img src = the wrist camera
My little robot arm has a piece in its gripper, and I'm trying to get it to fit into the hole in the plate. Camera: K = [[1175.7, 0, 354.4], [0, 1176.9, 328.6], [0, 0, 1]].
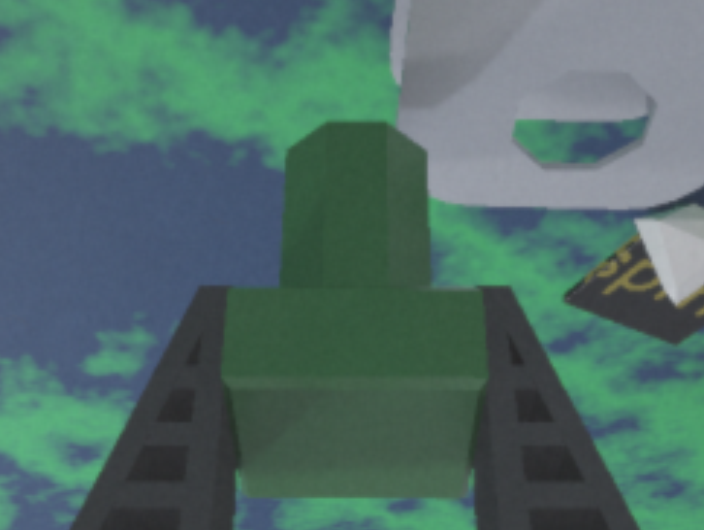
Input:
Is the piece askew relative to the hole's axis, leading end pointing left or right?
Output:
right
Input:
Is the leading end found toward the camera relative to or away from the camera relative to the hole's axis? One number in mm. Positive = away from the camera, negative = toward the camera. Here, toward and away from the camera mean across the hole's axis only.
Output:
-5
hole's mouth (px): (583, 123)
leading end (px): (356, 169)
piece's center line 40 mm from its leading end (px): (354, 415)
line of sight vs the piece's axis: 49°
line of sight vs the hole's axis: 46°
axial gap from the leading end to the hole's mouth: 9 mm
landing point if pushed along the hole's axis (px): (355, 124)
